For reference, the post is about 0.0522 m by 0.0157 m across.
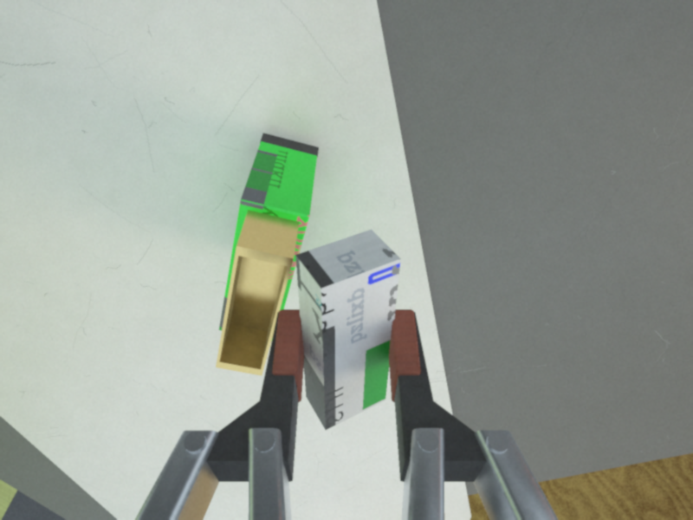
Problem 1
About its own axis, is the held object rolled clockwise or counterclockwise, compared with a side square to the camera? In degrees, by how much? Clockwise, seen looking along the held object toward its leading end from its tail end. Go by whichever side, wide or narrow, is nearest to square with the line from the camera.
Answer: Clockwise, 23°
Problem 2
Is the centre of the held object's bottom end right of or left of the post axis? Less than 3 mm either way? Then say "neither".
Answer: Right
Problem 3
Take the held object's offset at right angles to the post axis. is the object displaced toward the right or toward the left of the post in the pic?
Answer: toward the right
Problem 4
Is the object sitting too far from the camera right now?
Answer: No
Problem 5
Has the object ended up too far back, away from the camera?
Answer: No
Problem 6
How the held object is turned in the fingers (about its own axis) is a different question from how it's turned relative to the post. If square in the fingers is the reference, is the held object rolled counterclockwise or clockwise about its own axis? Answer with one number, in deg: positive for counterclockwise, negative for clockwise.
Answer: -1
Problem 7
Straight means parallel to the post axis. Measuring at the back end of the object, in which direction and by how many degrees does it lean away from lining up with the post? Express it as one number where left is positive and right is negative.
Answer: -30°
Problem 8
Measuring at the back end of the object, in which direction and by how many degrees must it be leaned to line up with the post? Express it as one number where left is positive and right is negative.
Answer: +30°
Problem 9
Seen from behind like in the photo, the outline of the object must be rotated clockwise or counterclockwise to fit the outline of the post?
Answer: clockwise
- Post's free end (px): (250, 318)
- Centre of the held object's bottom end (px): (334, 321)
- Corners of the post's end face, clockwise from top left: (236, 246), (293, 258), (262, 375), (215, 367)
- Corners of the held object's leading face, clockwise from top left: (294, 254), (370, 228), (363, 369), (305, 396)
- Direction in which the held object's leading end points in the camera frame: [-0.49, -0.57, 0.66]
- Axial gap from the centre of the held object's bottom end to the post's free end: 8 mm
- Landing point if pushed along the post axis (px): (335, 302)
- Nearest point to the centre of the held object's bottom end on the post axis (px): (246, 337)
